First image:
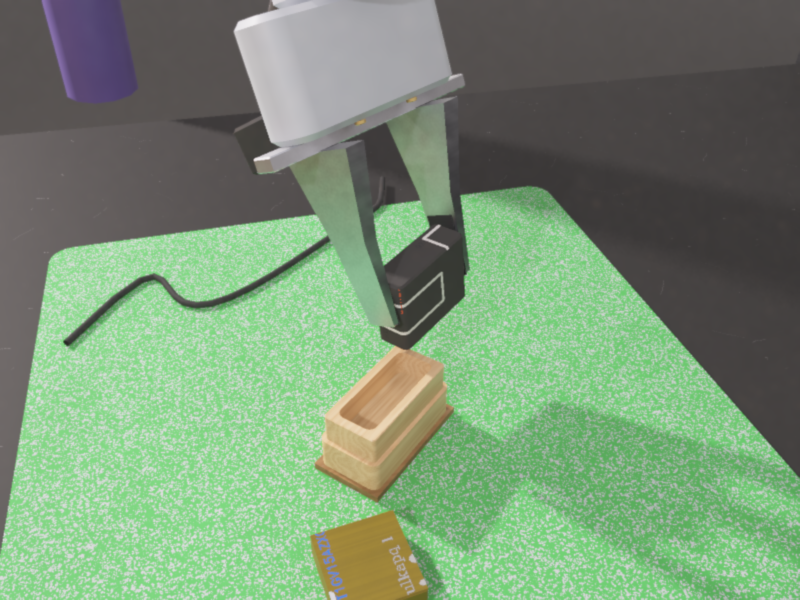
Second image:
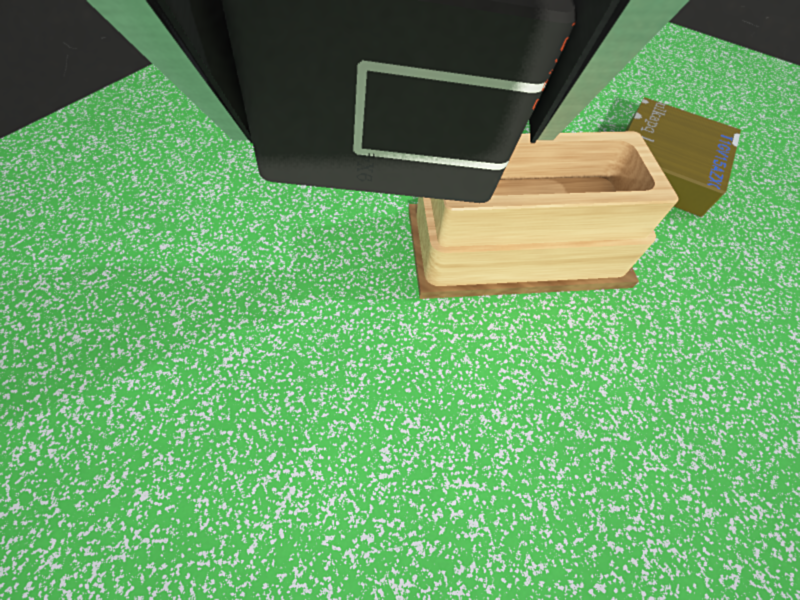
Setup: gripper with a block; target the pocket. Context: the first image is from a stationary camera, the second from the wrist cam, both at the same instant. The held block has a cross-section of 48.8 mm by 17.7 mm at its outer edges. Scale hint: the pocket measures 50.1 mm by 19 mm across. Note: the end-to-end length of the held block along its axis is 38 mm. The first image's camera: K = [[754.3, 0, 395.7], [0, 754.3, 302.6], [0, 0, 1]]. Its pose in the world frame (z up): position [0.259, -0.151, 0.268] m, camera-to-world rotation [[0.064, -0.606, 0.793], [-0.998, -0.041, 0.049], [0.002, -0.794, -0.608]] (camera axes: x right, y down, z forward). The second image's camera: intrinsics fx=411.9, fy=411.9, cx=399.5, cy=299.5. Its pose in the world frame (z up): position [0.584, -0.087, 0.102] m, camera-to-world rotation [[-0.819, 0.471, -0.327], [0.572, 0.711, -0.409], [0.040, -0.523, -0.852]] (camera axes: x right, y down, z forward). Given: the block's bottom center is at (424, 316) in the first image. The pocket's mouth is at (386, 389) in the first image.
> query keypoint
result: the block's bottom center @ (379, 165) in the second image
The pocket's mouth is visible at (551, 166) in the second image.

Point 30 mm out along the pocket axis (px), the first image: (386, 337)
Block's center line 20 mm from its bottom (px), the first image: (420, 284)
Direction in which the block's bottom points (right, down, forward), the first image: [0.10, 0.76, 0.64]
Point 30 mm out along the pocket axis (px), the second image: (606, 41)
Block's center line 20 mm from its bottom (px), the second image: (390, 78)
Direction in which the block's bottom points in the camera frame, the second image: [-0.14, 0.47, 0.87]
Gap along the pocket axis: 0.009 m
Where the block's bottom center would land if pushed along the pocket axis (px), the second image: (379, 194)
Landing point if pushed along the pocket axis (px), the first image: (423, 330)
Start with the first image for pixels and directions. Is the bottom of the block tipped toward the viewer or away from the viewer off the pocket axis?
Away
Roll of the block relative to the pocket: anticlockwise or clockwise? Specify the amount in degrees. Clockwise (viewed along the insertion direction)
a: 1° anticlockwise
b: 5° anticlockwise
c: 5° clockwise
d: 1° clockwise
c
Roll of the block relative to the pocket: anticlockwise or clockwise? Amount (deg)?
Clockwise, 5°
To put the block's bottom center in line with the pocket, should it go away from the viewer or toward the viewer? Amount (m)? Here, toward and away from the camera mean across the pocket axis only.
Toward, 0.041 m
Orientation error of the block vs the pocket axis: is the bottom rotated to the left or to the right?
Right
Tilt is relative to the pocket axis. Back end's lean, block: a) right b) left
b
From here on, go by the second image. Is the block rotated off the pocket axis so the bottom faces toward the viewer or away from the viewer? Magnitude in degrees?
Away, 1°
